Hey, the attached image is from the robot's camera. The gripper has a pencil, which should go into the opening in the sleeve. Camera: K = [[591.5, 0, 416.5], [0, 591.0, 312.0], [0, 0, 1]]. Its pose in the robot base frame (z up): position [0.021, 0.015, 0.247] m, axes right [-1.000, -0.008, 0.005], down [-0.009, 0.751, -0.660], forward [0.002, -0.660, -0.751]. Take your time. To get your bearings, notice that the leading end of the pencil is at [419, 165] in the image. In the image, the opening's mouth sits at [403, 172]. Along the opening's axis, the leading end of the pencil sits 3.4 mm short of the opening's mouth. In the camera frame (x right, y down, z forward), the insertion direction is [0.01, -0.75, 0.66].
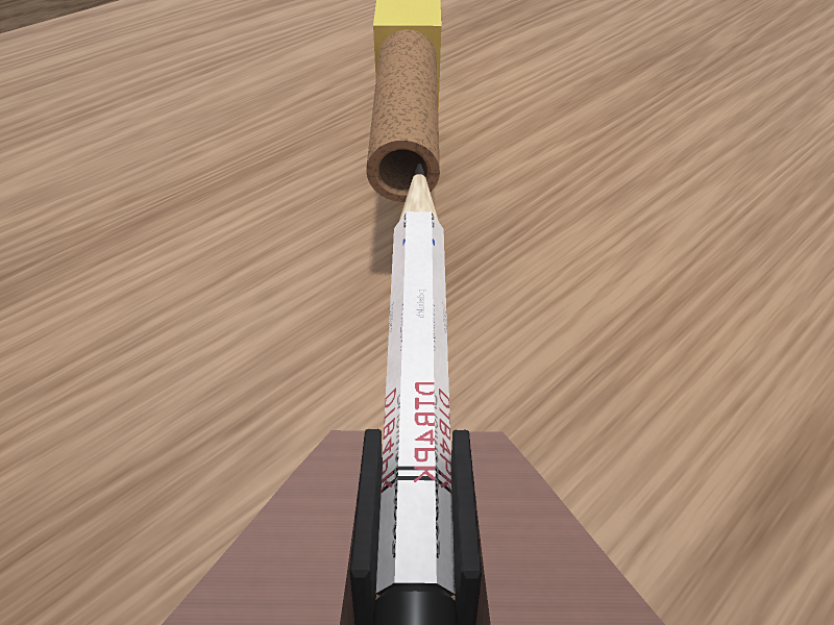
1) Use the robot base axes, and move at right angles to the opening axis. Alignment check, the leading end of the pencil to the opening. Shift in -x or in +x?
+x

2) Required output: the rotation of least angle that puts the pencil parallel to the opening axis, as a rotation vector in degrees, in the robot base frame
[0, 0, 0]

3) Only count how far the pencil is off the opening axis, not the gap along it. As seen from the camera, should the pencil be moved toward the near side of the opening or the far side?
far

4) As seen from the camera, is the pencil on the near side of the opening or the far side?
near

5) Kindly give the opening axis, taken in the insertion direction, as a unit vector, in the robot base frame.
[0.00, -1.00, 0.00]

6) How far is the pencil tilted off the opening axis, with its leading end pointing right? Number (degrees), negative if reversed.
0

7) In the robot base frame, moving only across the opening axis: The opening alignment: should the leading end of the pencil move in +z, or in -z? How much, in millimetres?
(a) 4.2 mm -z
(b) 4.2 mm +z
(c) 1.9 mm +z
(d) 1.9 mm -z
a

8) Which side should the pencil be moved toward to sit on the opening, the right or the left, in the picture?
left

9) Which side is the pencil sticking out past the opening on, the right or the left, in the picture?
right

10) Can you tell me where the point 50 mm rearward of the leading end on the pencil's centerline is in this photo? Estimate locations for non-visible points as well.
[417, 369]

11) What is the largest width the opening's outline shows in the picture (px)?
49 px

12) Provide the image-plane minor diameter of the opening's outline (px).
41 px

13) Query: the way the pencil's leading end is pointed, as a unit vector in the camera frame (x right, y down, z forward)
[0.01, -0.75, 0.66]

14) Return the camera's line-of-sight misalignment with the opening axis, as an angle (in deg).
35°

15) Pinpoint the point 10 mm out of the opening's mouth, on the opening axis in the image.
[401, 202]

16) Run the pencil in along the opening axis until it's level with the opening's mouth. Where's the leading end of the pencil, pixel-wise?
[419, 155]
